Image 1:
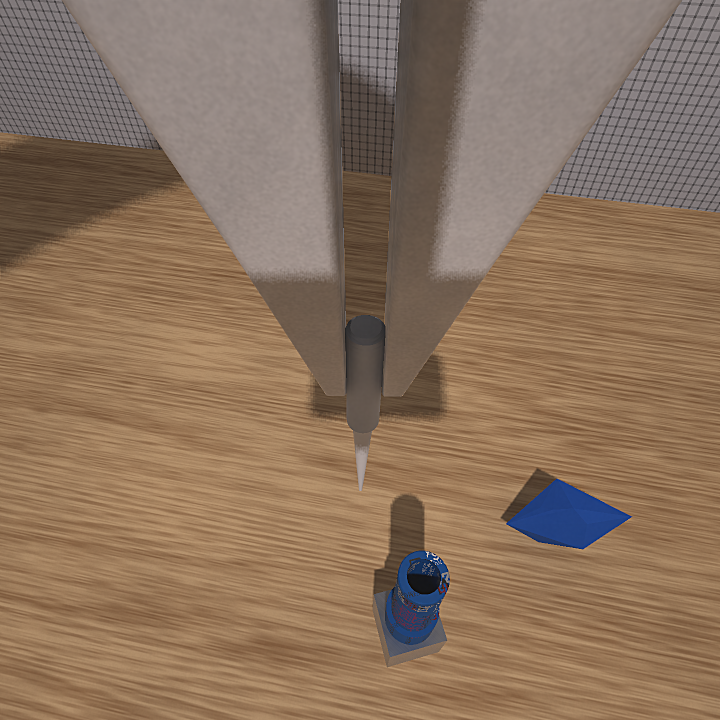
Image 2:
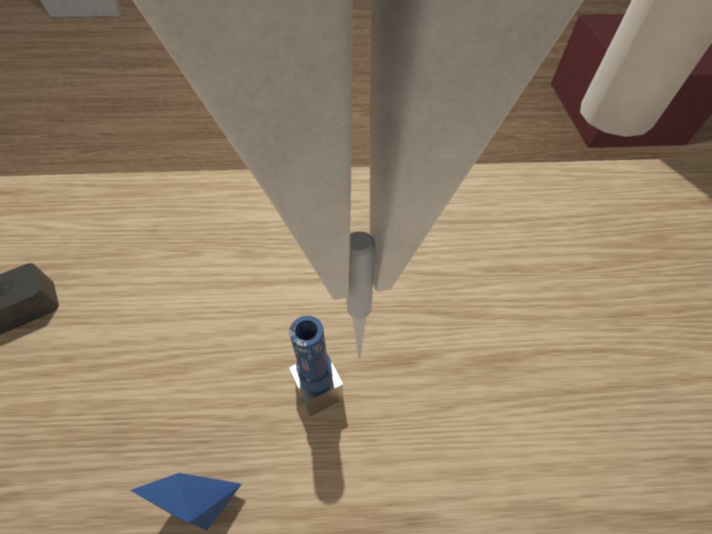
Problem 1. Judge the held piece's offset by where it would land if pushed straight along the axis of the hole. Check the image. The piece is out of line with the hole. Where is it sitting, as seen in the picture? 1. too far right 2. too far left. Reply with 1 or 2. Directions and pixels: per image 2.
1
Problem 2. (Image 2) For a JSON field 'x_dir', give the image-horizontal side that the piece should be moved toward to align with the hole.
left
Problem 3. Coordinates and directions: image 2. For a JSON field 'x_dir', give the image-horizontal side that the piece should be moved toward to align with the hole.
left
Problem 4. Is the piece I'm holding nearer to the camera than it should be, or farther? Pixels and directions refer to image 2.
It's nearer than it should be.
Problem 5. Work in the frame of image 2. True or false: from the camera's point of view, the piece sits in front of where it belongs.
True
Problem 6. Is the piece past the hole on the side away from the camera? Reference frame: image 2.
No
